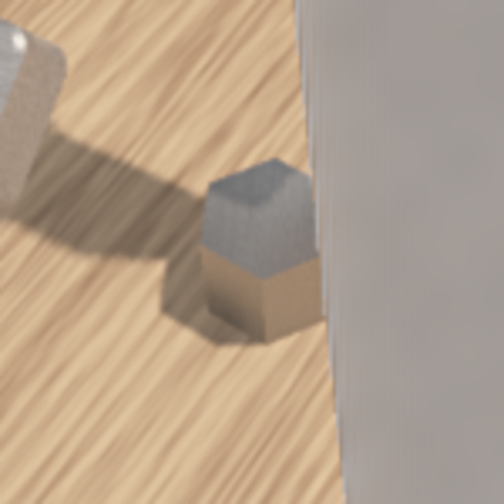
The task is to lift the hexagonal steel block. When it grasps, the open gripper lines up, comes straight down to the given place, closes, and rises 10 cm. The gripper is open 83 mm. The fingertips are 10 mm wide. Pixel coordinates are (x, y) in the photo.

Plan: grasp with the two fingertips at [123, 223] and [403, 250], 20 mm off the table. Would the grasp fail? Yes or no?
No
